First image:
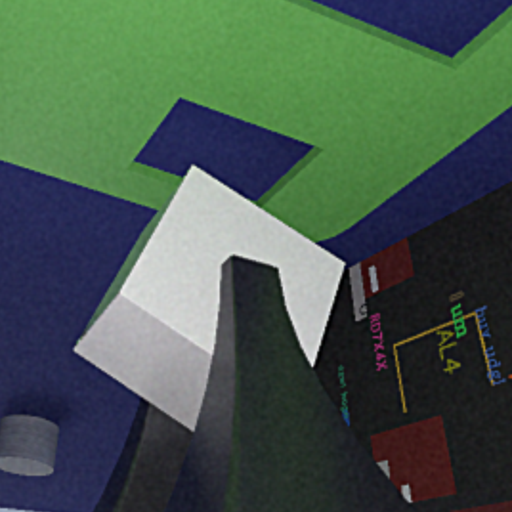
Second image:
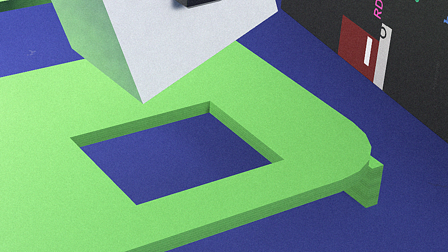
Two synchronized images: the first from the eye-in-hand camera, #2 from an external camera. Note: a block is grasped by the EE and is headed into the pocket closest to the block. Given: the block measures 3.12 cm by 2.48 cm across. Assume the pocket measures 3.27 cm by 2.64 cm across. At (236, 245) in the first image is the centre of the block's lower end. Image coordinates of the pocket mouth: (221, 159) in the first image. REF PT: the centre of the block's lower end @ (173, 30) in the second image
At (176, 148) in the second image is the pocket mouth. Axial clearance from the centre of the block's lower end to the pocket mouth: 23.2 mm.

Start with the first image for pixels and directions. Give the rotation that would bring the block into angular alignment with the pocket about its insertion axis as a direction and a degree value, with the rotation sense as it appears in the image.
clockwise 3 deg
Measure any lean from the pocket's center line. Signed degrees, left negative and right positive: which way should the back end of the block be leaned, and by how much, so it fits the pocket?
+19°
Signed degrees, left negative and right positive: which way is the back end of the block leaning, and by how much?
-19°
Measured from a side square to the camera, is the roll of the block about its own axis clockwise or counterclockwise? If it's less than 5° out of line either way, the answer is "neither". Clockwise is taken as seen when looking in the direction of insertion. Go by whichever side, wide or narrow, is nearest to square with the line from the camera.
Clockwise
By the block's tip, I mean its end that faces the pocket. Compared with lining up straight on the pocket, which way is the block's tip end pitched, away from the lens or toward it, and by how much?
Away from the lens, 10°
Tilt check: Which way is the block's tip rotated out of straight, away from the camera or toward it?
The tip is rotated 10° away from the camera.
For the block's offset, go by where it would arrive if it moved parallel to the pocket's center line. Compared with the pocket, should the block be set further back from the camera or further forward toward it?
Further back
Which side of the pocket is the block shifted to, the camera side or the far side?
The camera side, 3.3 mm.
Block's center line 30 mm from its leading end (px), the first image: (175, 378)
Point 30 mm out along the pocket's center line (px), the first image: (221, 286)
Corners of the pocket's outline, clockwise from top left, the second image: (69, 137), (210, 100), (284, 159), (136, 205)
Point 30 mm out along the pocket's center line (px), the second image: (183, 6)
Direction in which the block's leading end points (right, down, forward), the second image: [0.23, 0.71, 0.67]
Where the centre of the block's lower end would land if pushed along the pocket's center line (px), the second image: (168, 137)
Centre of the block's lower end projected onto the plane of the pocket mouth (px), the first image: (234, 149)
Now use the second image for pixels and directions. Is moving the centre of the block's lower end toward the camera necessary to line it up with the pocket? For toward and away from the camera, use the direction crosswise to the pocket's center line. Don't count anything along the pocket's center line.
Yes
